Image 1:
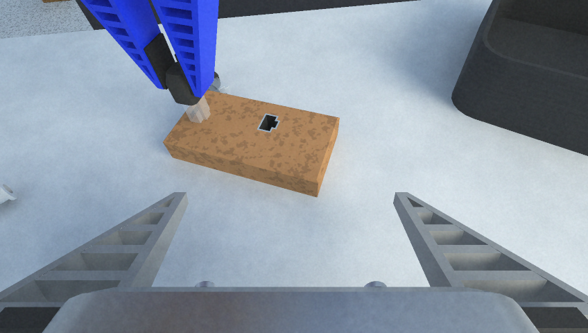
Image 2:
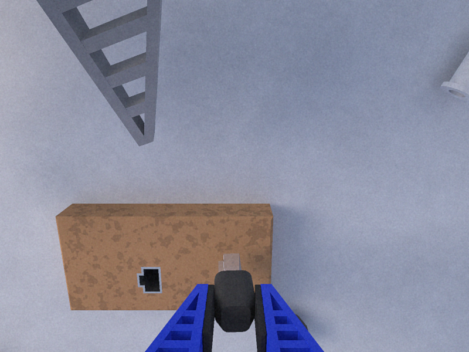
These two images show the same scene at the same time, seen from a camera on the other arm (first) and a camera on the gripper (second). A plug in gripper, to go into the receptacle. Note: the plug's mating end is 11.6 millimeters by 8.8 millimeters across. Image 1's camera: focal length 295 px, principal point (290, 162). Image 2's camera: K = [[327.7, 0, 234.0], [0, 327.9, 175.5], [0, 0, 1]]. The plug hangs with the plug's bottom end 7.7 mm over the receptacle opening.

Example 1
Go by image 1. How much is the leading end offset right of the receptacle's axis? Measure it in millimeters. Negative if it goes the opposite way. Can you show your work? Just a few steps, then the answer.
Leading end at (200, 115), receptacle at (267, 122)
Gap along the axis ≈ 7.7 mm
Pushed straight in, it lands at (204, 124)
Its miss has a component of 61.5 px left
Scale that way ≈ 1.68 px/mm
Offset = 61.5 / 1.68 = 36.6 mm
Answer: -36.6
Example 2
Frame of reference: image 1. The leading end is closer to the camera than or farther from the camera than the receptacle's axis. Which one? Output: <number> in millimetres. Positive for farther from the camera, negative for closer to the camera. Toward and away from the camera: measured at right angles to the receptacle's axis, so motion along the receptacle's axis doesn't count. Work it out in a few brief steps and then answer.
Image 1: leading end at (200, 115), receptacle at (267, 122)
Image 2: leading end at (231, 265), receptacle at (151, 280)
Let g be the gap along the axis, d the offset away from image 1's camera, and s the offset to the right in image 1
s ≈ -36.5 mm
In image 1 it looks 9.9 mm out along the axis: 0.68 g + 0.72 d + 0.11 s = 9.9
In image 2 it looks 28.5 mm across the axis (right is positive): 0.87 d - 0.5 s = 28.5
Solving: g = 8.0 mm, d = 11.8 mm
Answer: 11.8
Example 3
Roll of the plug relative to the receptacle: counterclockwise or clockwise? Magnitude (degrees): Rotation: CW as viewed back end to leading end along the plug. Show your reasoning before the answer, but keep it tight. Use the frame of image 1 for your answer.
Across its leading end, its midline runs from (195, 122) to (205, 108)
Matched to the receptacle, that would run from (195, 122) to (205, 108)
So it's rolled about 0°
Answer: 0°
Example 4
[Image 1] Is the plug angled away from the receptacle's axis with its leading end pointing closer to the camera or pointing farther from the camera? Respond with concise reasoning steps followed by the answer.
If it were straight, the plug would be seen about 48° from end-on
It's seen about 50° from end-on
Its back end leans 50 - 48 = 2° farther from the camera, so its leading end points closer to the camera
Answer: closer
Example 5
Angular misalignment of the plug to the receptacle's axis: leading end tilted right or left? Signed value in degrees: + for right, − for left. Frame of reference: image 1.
3
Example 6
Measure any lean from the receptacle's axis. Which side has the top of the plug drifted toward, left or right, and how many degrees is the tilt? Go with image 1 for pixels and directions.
Left, 3°
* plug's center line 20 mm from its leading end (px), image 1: (187, 88)
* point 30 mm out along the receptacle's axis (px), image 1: (261, 82)
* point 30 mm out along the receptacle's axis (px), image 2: (131, 328)
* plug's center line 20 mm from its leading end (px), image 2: (233, 295)
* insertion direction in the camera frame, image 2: [0.00, -0.28, 0.96]
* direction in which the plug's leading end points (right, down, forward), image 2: [-0.05, -0.28, 0.96]
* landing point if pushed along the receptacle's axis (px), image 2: (231, 256)
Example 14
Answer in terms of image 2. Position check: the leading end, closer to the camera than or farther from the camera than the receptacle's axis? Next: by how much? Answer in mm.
20.5 mm closer
